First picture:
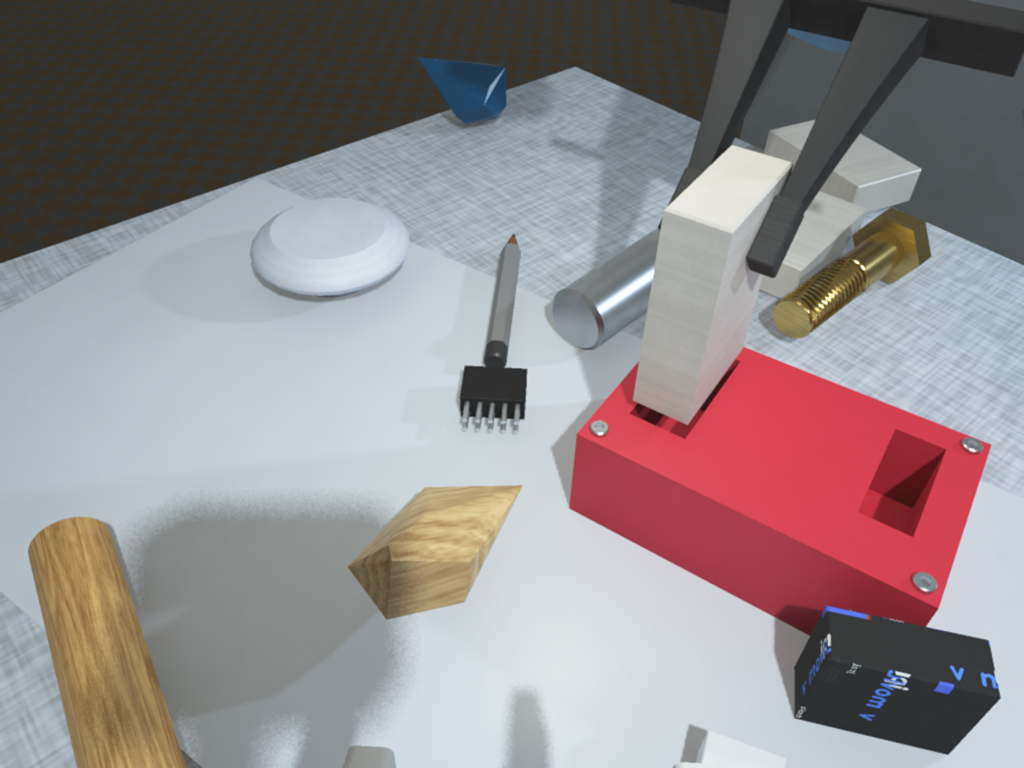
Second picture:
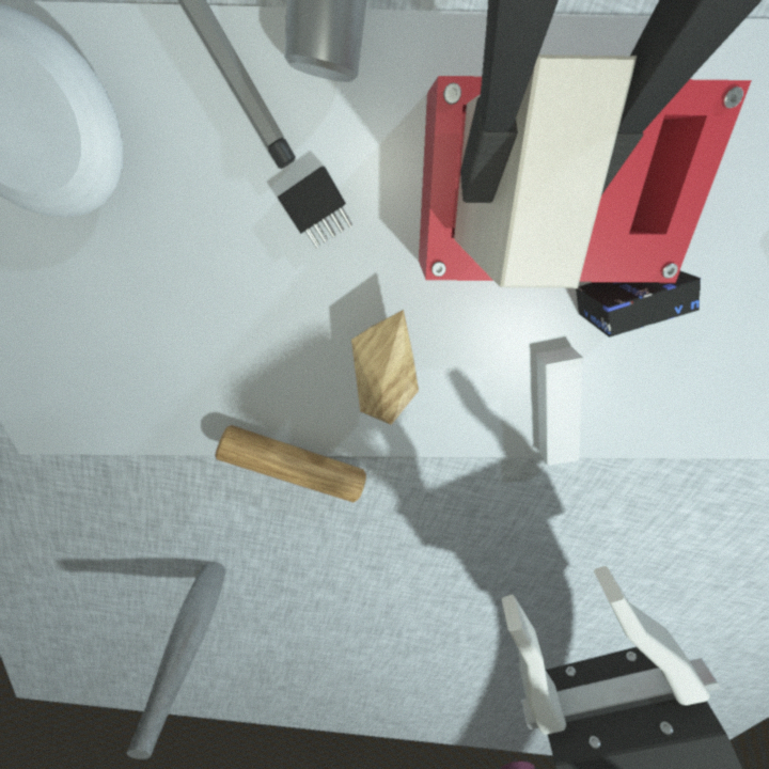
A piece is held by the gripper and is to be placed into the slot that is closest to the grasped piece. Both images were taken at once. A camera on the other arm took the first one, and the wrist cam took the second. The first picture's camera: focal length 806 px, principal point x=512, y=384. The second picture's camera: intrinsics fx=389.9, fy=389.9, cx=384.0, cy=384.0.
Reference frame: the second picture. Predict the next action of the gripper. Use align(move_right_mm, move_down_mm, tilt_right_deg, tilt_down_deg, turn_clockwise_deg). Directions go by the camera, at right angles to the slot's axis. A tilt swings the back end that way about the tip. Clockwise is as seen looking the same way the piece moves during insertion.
align(0.0, 0.0, 0, 0, 0)
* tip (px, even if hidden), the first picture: x=689, y=375
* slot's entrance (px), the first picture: x=686, y=386
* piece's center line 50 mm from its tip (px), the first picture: x=716, y=255
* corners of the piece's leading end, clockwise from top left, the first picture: x=692, y=331, x=739, y=350, x=686, y=424, x=635, y=401
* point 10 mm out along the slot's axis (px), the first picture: x=691, y=365
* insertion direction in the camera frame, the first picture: [-0.02, 0.73, 0.68]
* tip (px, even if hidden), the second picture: x=485, y=177
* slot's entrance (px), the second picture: x=482, y=176
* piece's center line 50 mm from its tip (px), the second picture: x=526, y=182
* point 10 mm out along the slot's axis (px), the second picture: x=488, y=177
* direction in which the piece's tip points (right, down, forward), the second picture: [-0.01, -0.49, 0.87]
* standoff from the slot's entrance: 6 mm
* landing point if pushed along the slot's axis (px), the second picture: x=482, y=176
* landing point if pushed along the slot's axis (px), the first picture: x=686, y=386
